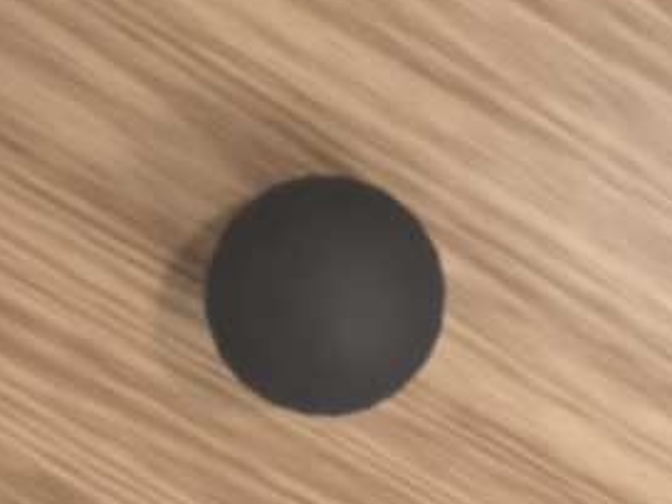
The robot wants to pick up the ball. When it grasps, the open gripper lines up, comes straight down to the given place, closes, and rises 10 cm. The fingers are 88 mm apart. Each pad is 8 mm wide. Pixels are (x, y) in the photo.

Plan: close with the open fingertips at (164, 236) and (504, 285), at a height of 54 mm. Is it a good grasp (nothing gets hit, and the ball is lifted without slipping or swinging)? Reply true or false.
false
